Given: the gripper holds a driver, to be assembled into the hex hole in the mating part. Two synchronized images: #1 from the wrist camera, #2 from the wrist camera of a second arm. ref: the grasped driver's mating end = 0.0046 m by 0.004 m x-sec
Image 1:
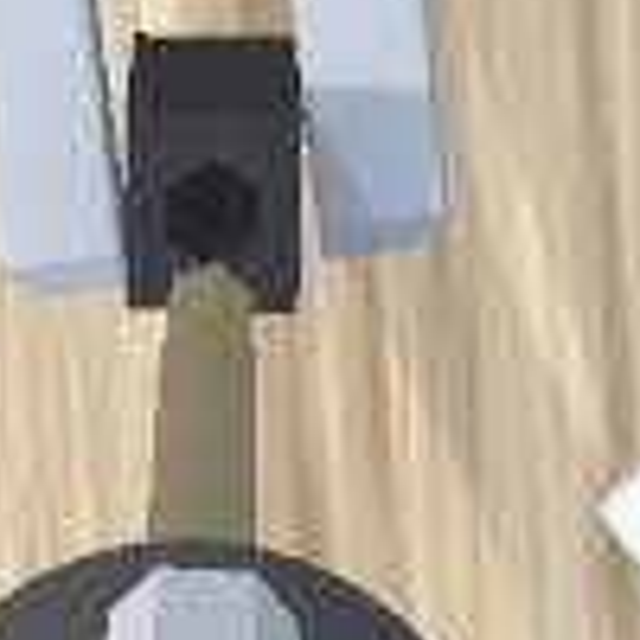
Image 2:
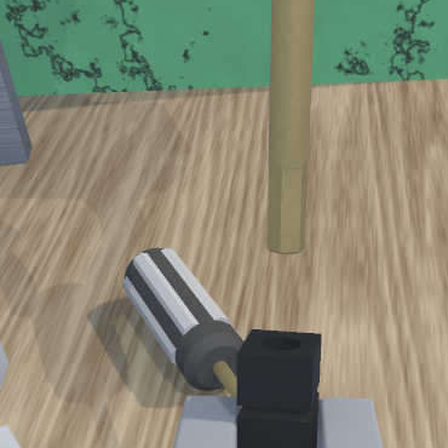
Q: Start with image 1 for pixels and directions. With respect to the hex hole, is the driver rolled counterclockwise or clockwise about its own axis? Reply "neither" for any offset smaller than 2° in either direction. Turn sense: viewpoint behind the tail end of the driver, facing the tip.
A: clockwise
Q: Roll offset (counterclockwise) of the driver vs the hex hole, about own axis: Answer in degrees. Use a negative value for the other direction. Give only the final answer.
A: -10
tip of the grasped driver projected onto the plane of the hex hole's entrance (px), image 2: (283, 338)
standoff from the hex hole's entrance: 0.011 m
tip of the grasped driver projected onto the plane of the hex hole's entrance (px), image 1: (210, 256)
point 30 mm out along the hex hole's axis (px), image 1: (209, 360)
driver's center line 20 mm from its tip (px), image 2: (291, 70)
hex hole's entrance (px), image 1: (212, 214)
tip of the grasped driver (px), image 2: (286, 250)
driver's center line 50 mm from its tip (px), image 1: (198, 623)
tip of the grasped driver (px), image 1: (209, 307)
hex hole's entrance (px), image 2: (280, 343)
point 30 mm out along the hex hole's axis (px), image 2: (286, 81)
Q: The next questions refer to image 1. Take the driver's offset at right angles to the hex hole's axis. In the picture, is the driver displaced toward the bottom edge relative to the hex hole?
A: Yes
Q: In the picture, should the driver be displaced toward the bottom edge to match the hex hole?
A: No
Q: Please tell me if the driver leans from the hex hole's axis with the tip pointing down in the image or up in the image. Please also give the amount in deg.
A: up, 1°
